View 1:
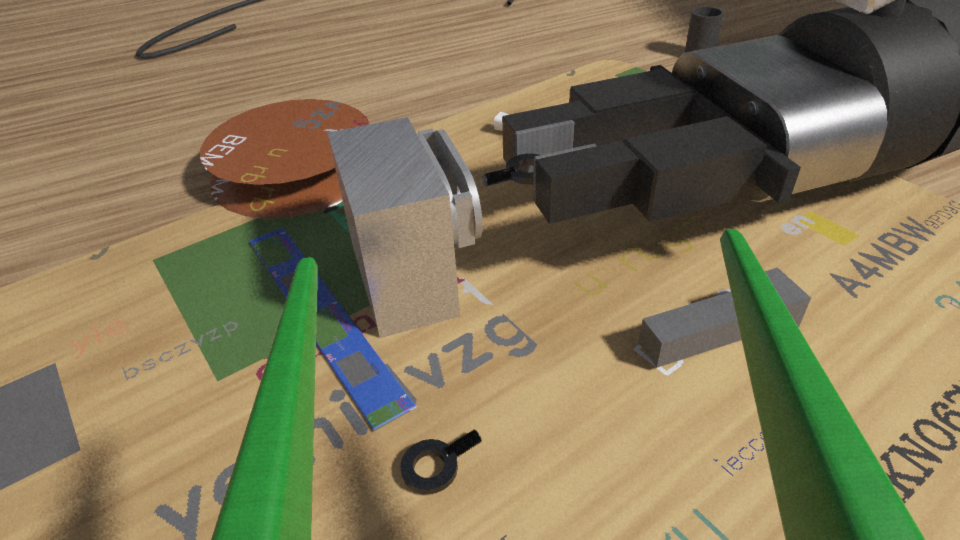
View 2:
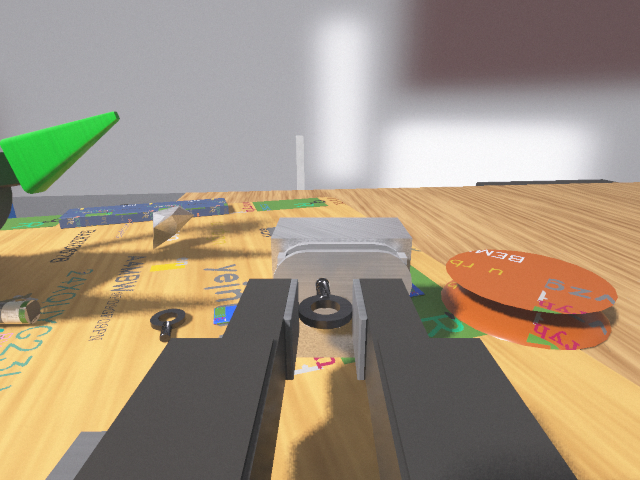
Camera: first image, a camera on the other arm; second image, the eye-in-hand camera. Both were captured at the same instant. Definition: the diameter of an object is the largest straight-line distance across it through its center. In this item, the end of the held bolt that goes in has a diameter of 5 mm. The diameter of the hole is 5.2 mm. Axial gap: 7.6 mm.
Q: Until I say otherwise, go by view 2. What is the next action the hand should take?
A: Tilt the held bolt's tail end 3 degrees left, pivoting on its leading end. Move the held bolt 3 mm away from the camera. Then guide it straight in.
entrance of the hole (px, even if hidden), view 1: (465, 191)
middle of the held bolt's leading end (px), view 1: (484, 180)
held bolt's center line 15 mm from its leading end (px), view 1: (520, 170)
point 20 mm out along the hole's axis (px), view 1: (515, 180)
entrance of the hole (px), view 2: (322, 284)
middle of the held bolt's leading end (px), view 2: (322, 286)
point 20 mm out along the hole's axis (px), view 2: (322, 309)
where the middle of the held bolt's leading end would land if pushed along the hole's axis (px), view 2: (322, 277)
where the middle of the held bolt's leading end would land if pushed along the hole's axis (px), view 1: (465, 184)
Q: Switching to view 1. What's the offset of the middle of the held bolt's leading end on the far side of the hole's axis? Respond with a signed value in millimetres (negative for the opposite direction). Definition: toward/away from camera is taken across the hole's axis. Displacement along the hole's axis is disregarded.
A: -2
